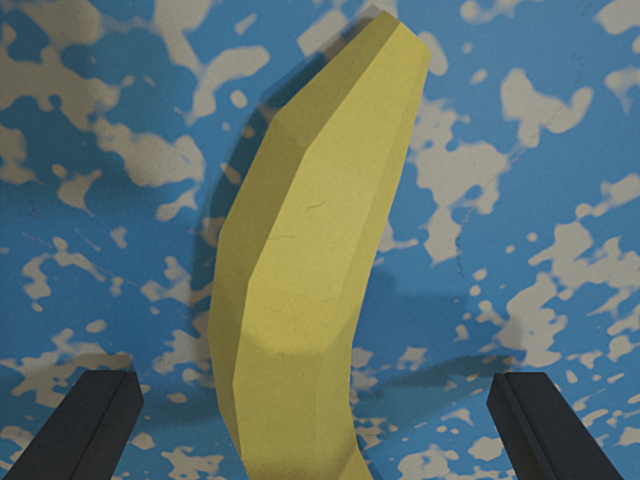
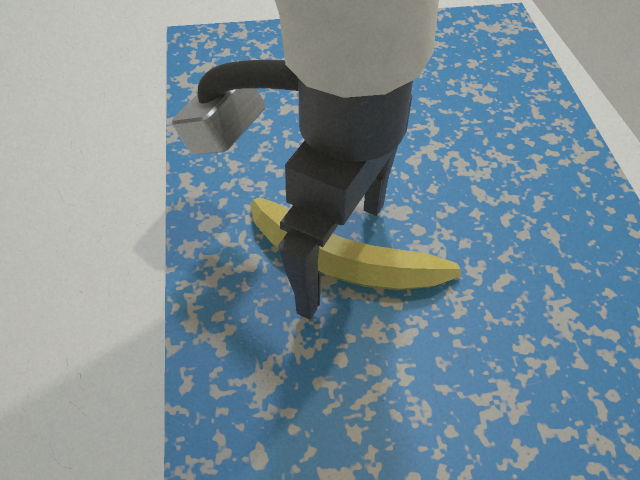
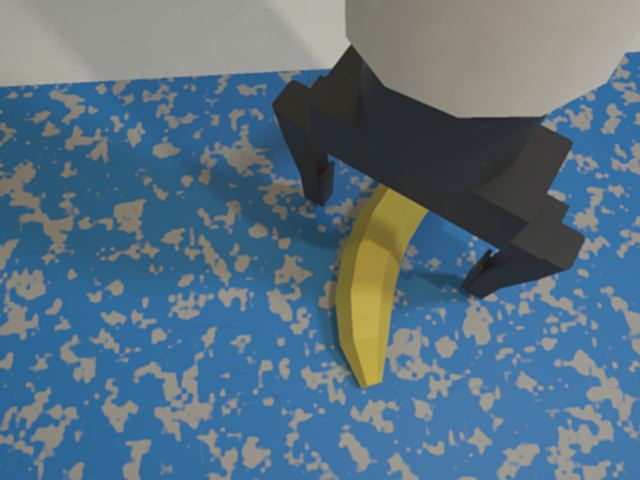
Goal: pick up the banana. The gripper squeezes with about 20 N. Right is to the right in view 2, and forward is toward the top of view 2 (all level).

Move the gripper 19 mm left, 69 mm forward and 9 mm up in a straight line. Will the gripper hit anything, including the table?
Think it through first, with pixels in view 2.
Path of the gripper's tip: (342, 255) to (312, 164)
Height above the table: 7 mm to 16 mm
After 25 mm, a finger hits the banana at (308, 265).
Answer: Yes.
